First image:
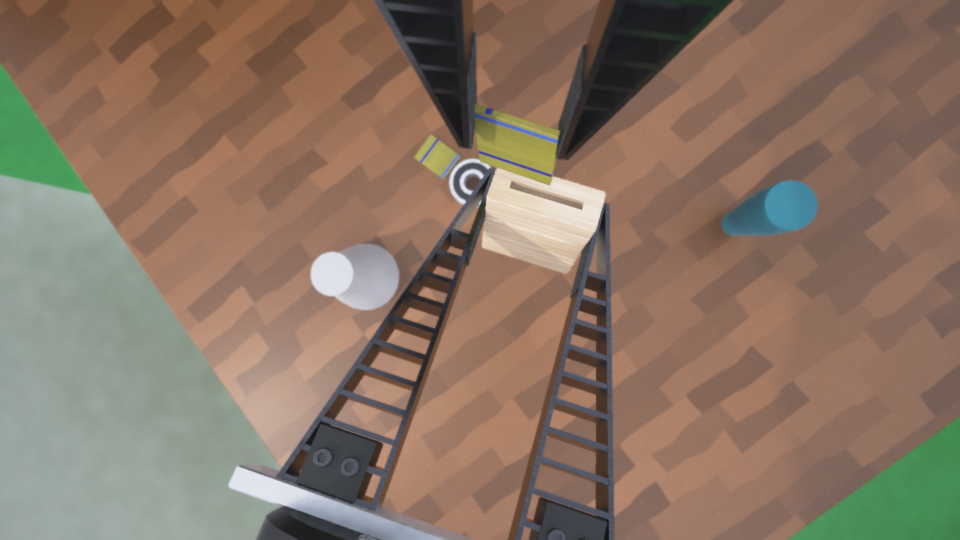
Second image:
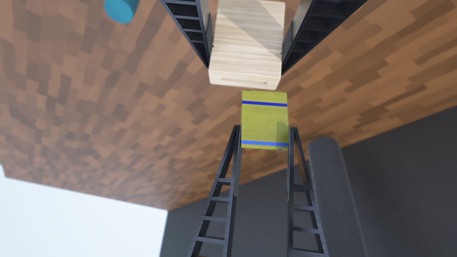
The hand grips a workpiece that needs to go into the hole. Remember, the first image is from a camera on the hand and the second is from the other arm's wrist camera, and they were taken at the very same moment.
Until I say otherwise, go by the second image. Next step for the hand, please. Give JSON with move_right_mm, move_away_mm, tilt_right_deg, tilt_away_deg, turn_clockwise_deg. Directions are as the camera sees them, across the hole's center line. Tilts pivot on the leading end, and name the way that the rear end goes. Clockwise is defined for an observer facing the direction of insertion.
{"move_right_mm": -11.6, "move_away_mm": -3.9, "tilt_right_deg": -4, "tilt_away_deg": 6, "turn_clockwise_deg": -4}
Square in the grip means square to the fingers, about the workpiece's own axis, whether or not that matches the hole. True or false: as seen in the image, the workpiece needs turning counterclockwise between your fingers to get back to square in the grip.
True
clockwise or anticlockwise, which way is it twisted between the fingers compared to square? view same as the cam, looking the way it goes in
clockwise
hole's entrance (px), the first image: (546,195)
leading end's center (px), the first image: (515,171)
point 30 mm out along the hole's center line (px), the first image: (564,145)
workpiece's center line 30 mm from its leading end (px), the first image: (516,124)
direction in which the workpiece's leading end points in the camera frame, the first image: [0.07, 0.22, 0.97]
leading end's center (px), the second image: (264,92)
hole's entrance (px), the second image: (243,81)
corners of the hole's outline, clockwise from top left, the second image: (220,77), (267,82), (266,84), (220,79)
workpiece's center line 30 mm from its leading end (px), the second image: (265,144)
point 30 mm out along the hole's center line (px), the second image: (237,135)
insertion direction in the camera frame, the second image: [0.11, -0.96, 0.26]
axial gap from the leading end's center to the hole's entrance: 3.7 mm
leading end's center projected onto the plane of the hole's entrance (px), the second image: (264,85)
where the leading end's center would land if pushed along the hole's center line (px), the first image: (514,176)
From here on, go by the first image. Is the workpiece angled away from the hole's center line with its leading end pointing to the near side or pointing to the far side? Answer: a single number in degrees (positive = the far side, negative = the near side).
+5.8
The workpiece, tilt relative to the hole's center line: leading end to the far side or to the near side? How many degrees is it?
far side, 5.8 deg
